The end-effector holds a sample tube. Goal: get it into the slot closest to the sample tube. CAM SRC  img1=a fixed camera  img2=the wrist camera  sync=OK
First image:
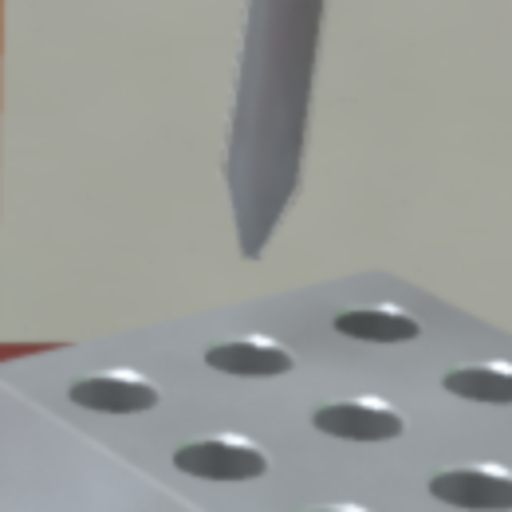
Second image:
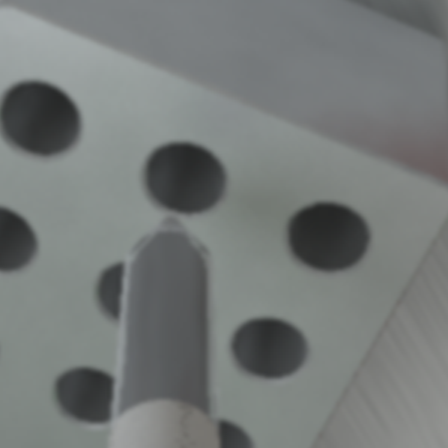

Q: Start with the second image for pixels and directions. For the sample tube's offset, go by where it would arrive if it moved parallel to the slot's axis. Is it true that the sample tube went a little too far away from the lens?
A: No
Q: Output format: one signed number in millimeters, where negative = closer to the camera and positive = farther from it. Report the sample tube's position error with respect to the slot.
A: -1.3
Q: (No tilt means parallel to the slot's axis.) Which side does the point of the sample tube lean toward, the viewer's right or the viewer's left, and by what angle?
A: The viewer's left, 9.0°
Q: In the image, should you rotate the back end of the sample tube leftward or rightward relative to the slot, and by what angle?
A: Leftward, 9.0°
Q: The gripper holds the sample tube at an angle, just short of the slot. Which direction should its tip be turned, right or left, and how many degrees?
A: Right, 9.0 degrees
